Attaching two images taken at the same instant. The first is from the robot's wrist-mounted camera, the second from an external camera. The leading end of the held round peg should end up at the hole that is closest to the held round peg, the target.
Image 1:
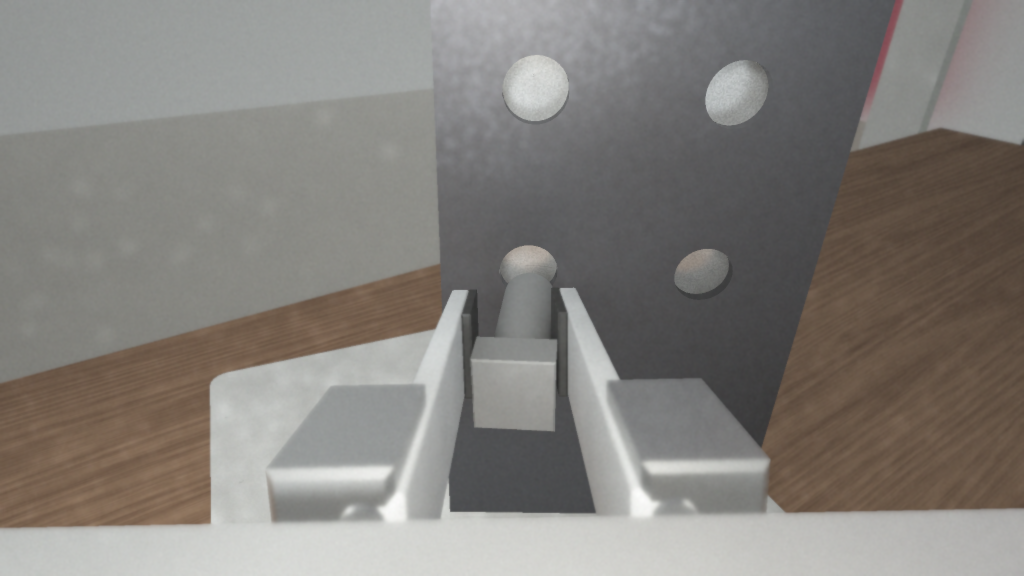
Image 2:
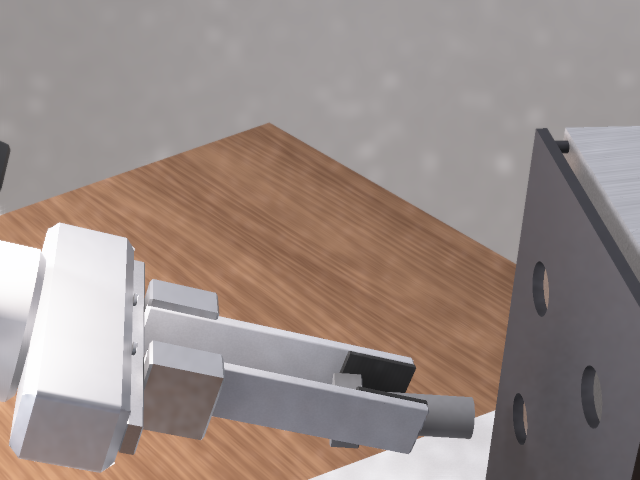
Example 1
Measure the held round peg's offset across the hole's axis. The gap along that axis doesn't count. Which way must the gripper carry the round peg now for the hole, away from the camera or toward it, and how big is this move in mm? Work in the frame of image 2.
Away from the camera, 1.0 mm.
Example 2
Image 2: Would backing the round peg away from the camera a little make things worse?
No
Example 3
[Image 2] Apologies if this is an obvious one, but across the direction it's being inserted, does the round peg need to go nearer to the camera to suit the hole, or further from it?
further
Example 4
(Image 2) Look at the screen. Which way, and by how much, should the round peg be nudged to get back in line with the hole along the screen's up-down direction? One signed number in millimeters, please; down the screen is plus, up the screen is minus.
+1.4 mm
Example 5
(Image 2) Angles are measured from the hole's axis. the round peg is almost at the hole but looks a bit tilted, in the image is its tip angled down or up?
its tip is angled down.
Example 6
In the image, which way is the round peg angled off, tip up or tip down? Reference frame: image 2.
Tip down
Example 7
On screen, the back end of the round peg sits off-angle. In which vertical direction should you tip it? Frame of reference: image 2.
Down
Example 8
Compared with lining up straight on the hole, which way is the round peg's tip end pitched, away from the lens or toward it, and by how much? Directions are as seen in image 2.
Toward the lens, 2°
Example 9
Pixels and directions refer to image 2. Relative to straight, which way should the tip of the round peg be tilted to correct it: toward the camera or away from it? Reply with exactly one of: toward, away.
away
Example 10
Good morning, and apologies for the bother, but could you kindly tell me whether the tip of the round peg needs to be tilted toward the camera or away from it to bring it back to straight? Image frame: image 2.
Away
